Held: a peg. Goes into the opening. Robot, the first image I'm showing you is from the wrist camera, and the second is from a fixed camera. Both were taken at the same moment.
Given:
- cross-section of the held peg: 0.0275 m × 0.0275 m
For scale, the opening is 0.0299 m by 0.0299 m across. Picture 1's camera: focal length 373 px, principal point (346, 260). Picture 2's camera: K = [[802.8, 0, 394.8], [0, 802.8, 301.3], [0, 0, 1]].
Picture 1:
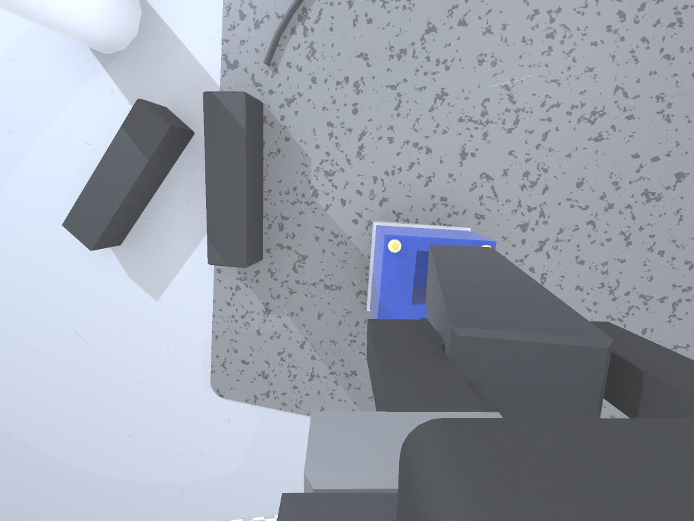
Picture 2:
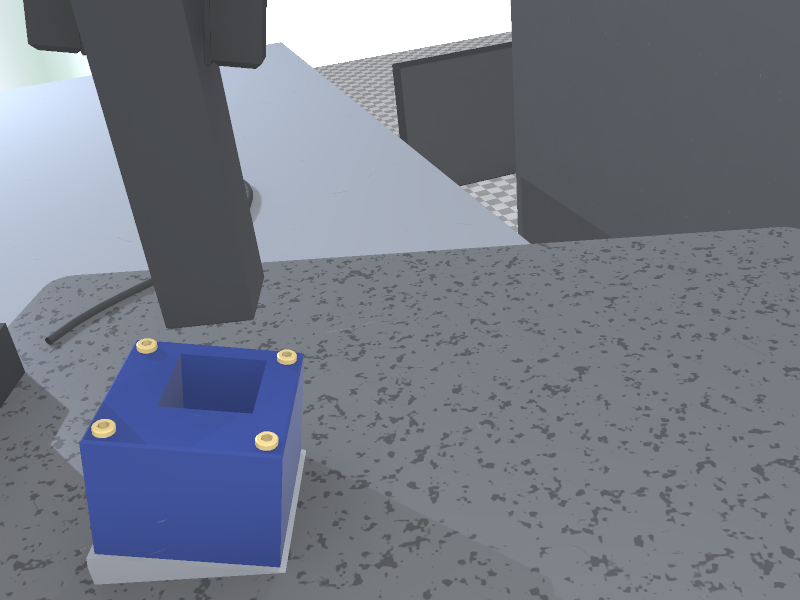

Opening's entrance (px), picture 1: (441, 279)
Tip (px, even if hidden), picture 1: (457, 274)
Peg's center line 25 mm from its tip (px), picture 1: (464, 288)
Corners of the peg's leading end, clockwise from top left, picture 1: (431, 246), (488, 249), (483, 302), (428, 298)
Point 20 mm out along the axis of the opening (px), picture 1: (452, 289)
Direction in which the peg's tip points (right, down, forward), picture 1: [0.18, -0.19, 0.97]
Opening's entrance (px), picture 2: (214, 382)
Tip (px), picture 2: (218, 304)
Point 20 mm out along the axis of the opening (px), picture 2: (213, 330)
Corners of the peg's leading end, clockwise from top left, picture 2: (187, 290), (261, 282), (251, 320), (171, 328)
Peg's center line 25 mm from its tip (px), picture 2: (200, 234)
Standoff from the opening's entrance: 24.6 mm
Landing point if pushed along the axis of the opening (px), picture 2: (219, 367)
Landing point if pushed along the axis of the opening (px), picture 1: (443, 263)
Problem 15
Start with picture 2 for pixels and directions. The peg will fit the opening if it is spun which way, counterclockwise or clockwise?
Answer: clockwise
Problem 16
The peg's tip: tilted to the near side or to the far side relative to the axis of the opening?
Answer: Near side
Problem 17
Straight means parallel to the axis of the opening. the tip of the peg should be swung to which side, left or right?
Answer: left
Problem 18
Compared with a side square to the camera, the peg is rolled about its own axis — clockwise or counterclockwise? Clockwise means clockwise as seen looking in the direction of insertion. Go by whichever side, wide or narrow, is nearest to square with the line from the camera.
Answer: Clockwise
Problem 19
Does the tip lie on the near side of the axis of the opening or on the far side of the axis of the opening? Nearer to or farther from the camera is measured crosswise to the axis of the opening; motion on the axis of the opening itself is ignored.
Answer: Far side
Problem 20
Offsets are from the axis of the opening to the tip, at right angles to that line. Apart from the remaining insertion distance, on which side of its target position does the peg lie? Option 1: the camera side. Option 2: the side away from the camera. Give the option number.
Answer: 2
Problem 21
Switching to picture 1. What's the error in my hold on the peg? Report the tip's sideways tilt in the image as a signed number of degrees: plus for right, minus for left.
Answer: 11°
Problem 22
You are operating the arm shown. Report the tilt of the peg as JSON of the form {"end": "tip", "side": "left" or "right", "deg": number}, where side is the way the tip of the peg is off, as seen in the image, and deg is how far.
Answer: {"end": "tip", "side": "right", "deg": 11}
